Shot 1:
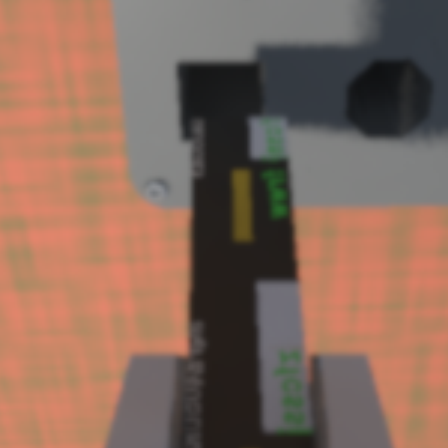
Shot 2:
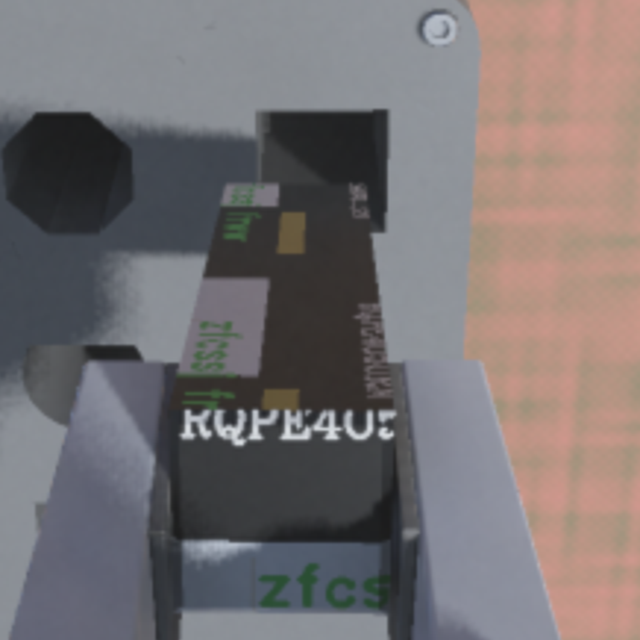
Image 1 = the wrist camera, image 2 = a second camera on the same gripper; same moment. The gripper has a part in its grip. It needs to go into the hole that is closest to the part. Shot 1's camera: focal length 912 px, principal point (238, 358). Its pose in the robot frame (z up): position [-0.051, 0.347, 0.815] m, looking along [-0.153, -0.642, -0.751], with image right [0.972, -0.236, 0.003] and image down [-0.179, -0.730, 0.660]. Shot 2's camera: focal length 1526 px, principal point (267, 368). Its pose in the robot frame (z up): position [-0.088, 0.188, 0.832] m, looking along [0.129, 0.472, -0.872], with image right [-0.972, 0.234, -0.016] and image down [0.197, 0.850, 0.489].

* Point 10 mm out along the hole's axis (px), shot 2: (323, 202)
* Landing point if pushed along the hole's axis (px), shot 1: (238, 98)
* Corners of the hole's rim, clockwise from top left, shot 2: (255, 110), (389, 109), (386, 232), (257, 233)
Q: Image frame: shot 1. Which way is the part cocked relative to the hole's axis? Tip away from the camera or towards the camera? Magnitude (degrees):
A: Towards, 10°
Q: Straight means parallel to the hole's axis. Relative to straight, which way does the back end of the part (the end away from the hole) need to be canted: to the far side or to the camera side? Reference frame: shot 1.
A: Camera side
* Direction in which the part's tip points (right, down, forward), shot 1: [-0.02, -0.78, 0.63]
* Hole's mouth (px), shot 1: (221, 102)
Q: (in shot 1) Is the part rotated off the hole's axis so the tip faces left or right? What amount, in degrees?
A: Left, 1°
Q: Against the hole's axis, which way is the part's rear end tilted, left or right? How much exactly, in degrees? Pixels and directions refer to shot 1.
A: Right, 1°
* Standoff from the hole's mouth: 22.7 mm
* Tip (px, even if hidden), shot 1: (239, 152)
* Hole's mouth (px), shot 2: (322, 173)
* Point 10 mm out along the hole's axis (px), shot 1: (220, 125)
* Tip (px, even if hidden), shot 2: (295, 249)
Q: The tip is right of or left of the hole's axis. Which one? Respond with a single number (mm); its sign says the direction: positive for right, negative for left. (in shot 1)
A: 3.6
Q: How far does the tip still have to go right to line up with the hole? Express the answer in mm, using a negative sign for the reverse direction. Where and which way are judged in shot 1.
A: -3.6
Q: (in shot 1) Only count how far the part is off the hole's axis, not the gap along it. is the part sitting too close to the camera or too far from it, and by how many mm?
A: too close to the camera, 1.0 mm
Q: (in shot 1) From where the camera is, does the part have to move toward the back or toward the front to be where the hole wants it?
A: back
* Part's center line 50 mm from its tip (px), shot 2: (287, 392)
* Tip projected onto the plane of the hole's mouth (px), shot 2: (295, 179)
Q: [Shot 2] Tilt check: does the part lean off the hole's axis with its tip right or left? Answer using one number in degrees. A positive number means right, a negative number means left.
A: 1
